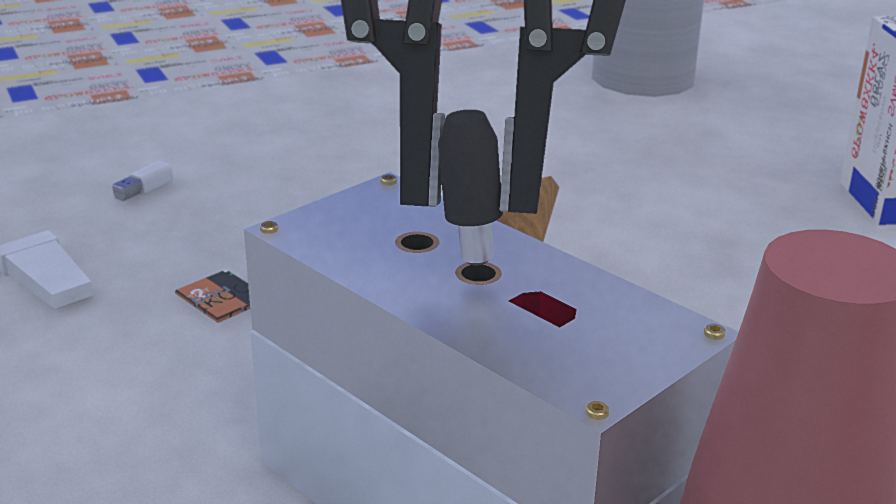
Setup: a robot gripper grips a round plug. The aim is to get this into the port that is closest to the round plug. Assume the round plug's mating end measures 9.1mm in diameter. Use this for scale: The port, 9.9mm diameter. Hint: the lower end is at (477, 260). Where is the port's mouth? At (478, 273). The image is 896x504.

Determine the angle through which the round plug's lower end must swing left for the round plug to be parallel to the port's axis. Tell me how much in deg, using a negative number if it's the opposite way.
6
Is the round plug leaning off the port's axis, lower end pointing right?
yes
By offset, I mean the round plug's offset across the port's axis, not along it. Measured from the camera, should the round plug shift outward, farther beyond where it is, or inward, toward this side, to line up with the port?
Outward
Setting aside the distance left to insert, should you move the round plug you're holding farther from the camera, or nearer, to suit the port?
Farther
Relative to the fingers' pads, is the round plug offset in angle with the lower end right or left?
right
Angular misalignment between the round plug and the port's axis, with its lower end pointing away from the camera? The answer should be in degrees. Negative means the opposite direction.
-3
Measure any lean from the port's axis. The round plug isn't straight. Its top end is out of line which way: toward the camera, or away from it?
away
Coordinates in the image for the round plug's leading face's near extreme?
(477, 265)
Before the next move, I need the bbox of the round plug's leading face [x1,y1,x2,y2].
[466, 255, 488, 265]
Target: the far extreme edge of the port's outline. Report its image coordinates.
(478, 264)
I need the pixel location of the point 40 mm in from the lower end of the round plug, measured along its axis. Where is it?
(466, 124)
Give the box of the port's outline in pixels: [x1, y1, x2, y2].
[461, 264, 495, 281]
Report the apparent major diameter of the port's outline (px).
35 px
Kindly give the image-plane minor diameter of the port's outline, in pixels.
17 px
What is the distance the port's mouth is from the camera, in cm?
32.3 cm
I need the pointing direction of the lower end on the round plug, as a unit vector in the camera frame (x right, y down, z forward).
[0.08, 0.90, 0.43]
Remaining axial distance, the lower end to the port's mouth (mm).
6.0 mm
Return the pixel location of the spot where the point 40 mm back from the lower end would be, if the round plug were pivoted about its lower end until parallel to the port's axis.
(481, 127)
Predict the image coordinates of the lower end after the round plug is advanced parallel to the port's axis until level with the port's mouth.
(477, 278)
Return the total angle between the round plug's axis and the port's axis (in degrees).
7°
